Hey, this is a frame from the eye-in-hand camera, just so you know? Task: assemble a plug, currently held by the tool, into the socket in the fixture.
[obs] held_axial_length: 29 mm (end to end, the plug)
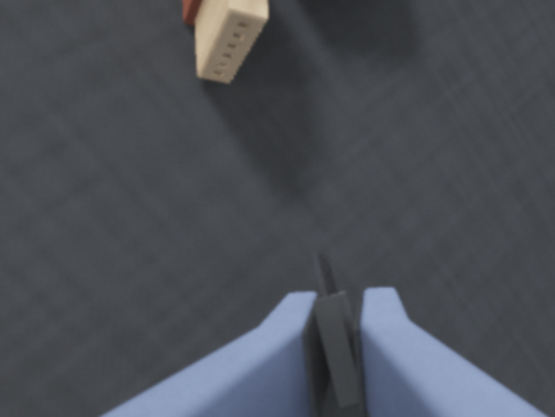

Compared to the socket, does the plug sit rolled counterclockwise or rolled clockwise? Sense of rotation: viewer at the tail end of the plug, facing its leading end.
counterclockwise
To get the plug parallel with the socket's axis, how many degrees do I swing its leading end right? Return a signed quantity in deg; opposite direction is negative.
+11.7
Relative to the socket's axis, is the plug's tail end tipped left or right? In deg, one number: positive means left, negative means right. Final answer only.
-11.7
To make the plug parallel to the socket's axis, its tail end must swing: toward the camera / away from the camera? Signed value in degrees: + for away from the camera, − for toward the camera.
-4.3
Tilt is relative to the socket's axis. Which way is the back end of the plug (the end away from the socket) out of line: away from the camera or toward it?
Away from the camera
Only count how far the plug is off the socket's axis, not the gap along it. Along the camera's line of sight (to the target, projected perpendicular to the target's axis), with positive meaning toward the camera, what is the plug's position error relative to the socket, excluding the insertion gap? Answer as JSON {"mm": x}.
{"mm": -7.4}
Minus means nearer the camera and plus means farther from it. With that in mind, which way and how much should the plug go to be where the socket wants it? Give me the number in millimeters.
-7.4 mm
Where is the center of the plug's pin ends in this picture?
(320, 253)
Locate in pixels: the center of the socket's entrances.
(229, 51)
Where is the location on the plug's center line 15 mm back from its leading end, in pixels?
(338, 327)
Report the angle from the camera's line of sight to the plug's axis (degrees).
86.0
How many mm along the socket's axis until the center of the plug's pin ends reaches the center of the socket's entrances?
36.0 mm
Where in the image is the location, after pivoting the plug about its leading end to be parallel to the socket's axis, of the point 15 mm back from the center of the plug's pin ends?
(323, 329)
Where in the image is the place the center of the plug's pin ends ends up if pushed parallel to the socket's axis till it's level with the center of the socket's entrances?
(310, 75)
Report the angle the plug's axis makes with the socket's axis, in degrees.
12.5
